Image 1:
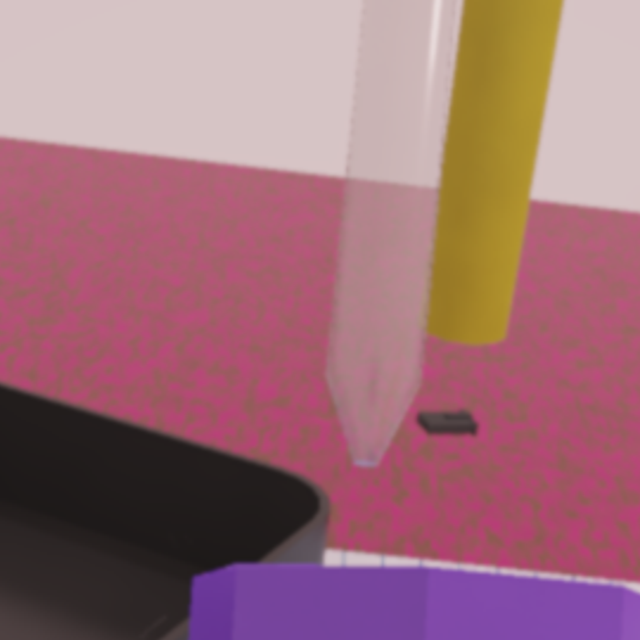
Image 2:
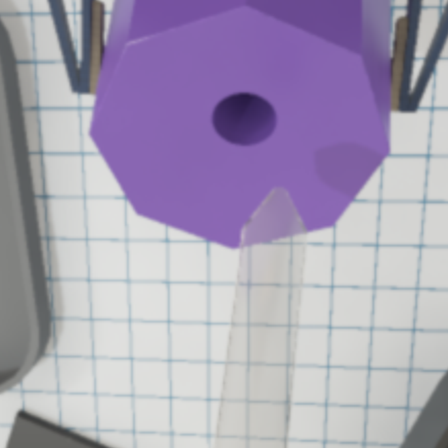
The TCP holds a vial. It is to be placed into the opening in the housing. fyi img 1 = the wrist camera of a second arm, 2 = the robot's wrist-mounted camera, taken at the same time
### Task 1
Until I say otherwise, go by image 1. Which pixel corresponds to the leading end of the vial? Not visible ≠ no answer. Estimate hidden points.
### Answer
(365,463)
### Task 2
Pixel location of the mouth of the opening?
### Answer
(420,585)
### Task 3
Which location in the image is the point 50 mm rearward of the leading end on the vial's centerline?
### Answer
(406,31)
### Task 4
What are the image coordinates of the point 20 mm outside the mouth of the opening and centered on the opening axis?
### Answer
(430,403)
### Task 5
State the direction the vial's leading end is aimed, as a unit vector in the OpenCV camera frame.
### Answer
[-0.10, 0.99, -0.06]
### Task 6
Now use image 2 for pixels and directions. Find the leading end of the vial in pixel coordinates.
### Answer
(279,193)
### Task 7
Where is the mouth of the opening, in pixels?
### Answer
(244,119)
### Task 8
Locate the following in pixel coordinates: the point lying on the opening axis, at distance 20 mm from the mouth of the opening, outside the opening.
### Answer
(236,205)
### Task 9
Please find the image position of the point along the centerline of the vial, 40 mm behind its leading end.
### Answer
(257,387)
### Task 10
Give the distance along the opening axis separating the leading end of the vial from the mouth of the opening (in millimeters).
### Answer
13.6 mm
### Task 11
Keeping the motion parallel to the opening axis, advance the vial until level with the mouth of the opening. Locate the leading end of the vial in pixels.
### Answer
(283,135)
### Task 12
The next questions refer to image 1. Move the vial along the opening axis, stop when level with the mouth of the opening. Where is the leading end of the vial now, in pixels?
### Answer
(357,584)
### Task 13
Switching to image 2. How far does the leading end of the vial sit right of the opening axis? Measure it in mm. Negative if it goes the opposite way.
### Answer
6.9
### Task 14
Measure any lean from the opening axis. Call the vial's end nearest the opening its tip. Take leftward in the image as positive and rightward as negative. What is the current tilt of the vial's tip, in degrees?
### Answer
-2°
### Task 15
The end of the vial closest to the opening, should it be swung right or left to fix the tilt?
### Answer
It should be swung left.
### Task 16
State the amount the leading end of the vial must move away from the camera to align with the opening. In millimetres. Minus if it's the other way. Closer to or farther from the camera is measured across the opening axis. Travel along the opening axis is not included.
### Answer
-3.0
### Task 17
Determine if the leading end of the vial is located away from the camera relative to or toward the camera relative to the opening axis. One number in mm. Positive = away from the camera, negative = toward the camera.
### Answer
3.0
